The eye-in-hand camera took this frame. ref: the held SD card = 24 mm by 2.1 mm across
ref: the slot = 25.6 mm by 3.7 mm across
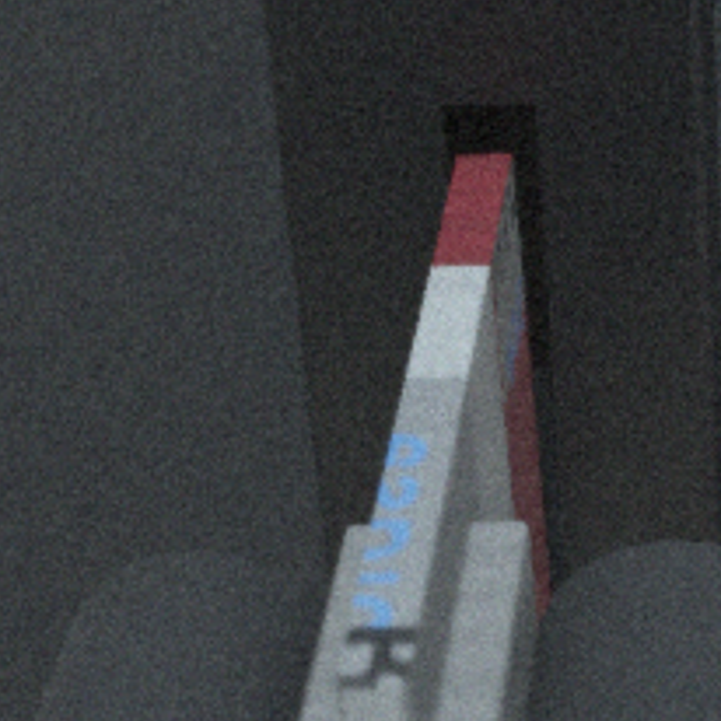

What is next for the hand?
It's lined up and straight, so push it straight in.

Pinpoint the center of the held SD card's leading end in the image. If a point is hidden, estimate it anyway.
(509, 406)

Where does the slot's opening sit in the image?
(508, 379)

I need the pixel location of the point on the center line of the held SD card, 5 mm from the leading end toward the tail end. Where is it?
(496, 477)

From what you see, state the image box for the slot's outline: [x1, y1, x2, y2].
[441, 104, 569, 627]

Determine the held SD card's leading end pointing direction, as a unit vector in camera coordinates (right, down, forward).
[-0.03, -0.49, 0.87]

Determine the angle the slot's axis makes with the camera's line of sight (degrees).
33

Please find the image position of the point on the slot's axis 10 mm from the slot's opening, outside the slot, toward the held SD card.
(484, 516)

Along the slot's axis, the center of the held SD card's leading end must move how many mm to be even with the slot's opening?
1.9 mm

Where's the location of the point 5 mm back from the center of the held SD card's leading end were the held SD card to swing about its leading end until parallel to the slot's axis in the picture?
(497, 474)

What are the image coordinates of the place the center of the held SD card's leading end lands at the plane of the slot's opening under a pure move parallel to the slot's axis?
(513, 381)
